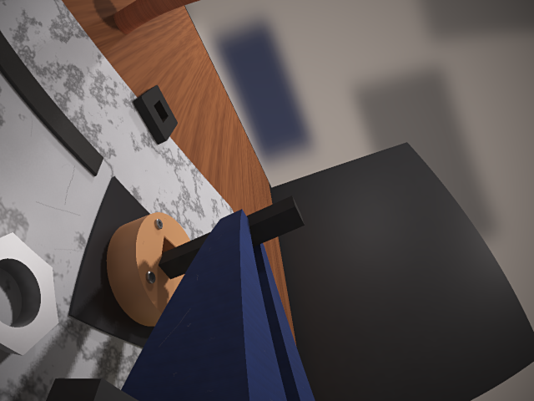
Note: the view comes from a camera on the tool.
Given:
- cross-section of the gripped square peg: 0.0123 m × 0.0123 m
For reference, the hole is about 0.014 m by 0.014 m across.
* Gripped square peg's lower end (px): (166, 265)
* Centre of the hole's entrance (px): (169, 251)
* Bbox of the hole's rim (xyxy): [162, 236, 176, 265]
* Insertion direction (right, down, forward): [-0.94, 0.32, 0.16]
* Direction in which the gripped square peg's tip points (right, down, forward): [-0.90, 0.40, 0.16]
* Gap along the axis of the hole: 1 mm
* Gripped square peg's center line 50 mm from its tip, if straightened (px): (241, 244)
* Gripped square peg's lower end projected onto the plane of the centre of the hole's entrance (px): (165, 266)
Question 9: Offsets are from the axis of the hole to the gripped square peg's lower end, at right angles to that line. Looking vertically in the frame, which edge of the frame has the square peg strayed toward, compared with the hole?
The bottom edge
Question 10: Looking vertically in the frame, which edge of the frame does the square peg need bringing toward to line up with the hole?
The top edge
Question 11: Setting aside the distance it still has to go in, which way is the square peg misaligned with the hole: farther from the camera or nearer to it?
Nearer
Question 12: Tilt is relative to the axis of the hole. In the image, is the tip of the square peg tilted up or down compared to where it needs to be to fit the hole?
down
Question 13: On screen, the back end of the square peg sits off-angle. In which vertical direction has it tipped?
Up
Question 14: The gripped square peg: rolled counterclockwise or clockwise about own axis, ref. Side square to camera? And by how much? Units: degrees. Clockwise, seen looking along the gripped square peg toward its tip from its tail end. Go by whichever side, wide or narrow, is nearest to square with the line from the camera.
Counterclockwise, 29.6 deg
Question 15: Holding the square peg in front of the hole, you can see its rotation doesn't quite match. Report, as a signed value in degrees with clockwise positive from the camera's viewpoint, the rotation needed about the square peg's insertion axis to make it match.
-19.9 degrees
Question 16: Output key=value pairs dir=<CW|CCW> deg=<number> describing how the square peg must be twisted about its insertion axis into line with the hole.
dir=CCW deg=19.9
